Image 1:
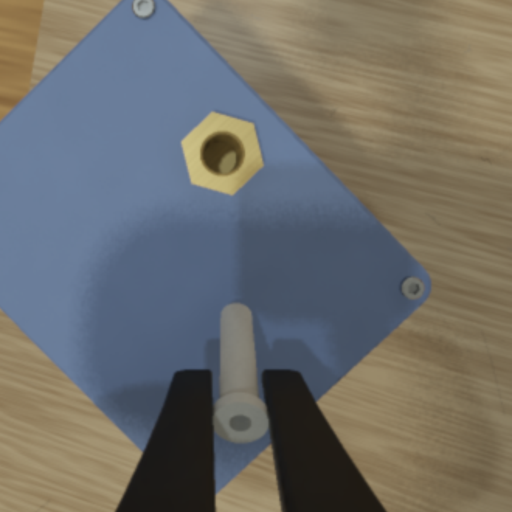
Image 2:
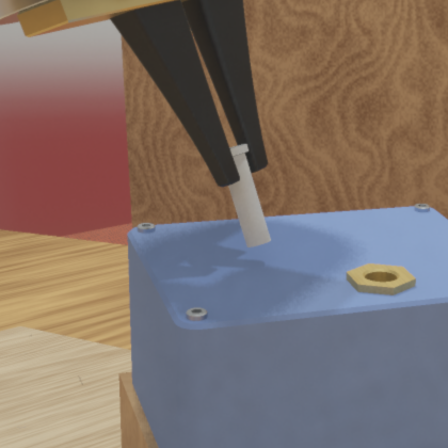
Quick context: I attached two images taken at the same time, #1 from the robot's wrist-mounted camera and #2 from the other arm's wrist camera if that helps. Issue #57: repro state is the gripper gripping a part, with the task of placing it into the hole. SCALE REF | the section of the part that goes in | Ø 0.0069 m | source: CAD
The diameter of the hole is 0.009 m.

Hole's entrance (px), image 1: (222, 153)
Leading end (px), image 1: (236, 315)
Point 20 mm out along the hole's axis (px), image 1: (226, 146)
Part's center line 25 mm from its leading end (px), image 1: (239, 408)
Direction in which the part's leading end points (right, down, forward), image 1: [0.05, -0.39, 0.92]
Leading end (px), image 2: (259, 243)
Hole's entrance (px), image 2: (381, 275)
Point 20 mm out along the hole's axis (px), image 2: (384, 206)
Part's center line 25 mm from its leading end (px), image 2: (233, 158)
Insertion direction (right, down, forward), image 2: [-0.07, 0.94, 0.33]
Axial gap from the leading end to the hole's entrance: 3.7 mm
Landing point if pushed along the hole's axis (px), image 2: (259, 255)
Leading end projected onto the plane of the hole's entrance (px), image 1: (235, 311)

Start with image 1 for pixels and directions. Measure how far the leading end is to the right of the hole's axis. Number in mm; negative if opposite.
3.0

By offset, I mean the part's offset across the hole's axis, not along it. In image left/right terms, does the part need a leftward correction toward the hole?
Yes

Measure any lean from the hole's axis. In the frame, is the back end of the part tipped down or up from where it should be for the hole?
down

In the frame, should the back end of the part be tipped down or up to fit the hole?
up

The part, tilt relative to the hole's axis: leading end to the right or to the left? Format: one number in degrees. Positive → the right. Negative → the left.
2

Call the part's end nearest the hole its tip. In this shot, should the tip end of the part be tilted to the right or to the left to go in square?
It should be tilted to the left.

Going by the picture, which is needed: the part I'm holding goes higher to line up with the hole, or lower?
higher

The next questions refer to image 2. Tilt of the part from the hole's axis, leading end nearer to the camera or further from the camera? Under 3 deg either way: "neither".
Nearer
